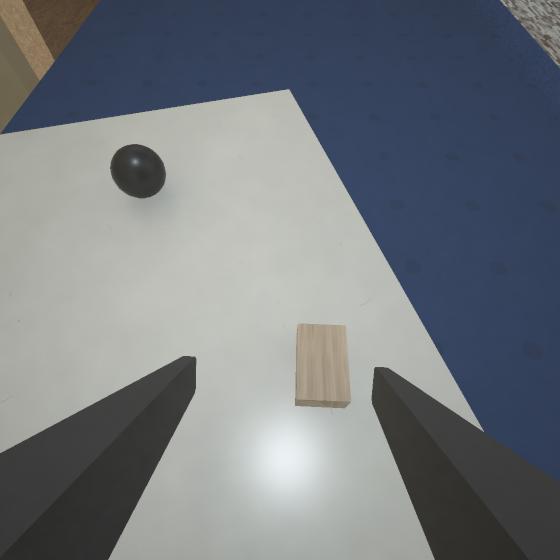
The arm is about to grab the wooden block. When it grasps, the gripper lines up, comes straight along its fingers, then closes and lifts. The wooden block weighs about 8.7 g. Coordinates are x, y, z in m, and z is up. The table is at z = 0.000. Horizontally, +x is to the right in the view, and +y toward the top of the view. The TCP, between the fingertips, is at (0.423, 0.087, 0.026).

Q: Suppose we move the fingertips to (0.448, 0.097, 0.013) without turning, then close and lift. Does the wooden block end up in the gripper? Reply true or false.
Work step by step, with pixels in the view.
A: Open fingertips: (256, 359) and (414, 368)
Their height above the table: 0.013 m
Way in: clear.
The fingers overlap it by 0.010 m from their tips.
Width at the pads: 0.024 m
Once gripped, the pads press on it head-on.
Weight: about 8.7 g
Center of mass: (320, 364)
The pads can hold that.
Answer: true
